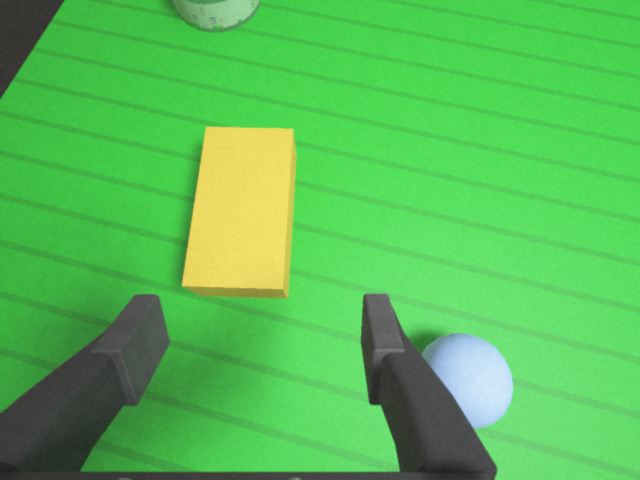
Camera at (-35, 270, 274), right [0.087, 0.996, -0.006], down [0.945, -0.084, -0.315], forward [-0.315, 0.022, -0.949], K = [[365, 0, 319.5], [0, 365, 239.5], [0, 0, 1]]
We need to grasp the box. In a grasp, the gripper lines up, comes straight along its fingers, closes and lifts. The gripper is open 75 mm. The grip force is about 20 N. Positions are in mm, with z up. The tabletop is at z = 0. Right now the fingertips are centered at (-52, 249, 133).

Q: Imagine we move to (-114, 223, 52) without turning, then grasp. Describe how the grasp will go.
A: The fingers miss it, and close on air.

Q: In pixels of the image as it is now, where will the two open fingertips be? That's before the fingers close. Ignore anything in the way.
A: (180, 239) and (297, 239)
